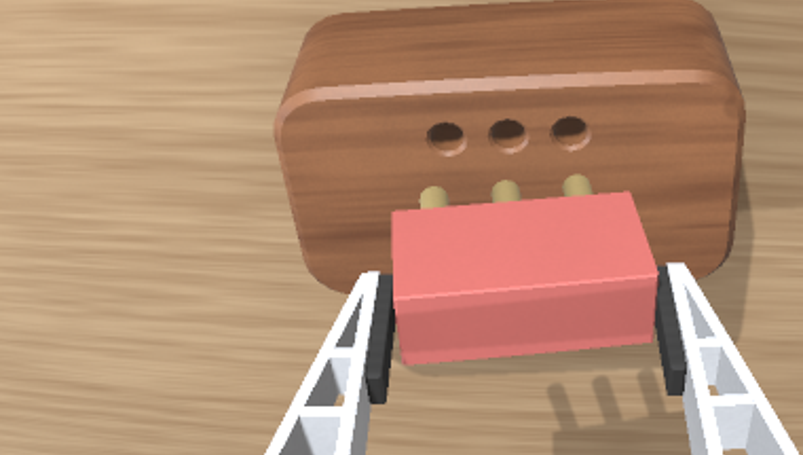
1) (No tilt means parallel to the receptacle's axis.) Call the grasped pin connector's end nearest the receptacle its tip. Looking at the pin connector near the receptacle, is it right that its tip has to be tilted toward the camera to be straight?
Yes
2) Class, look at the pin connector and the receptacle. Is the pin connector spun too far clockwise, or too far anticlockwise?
clockwise
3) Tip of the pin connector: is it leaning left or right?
Left.
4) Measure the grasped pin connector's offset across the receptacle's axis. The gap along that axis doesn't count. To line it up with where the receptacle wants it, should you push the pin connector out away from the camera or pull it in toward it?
Push out
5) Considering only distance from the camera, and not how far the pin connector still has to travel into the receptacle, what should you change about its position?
Move it farther from the camera
